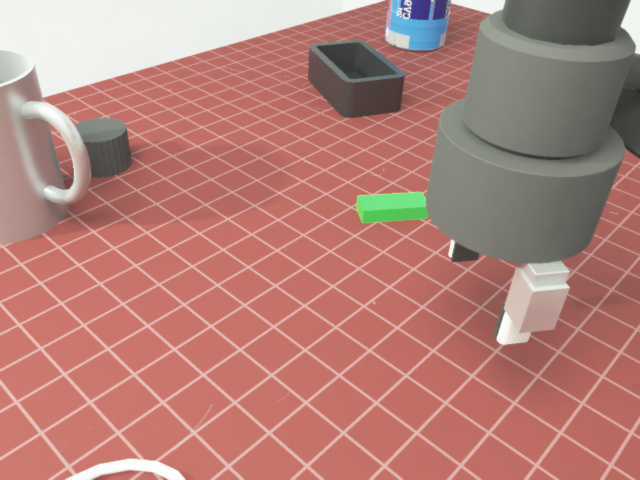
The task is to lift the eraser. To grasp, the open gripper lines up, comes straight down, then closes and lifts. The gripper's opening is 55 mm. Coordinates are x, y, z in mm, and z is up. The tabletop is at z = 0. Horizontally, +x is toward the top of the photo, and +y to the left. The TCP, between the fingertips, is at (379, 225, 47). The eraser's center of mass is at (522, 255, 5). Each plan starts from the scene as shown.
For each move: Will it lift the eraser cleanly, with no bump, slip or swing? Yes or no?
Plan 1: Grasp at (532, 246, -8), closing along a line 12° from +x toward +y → No
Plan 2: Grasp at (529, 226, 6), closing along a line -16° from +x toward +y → No
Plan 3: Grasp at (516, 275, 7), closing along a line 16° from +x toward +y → Yes
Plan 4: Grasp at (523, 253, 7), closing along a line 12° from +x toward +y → Yes
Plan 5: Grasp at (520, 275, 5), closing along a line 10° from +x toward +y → Yes
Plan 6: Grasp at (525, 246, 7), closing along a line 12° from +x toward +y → Yes
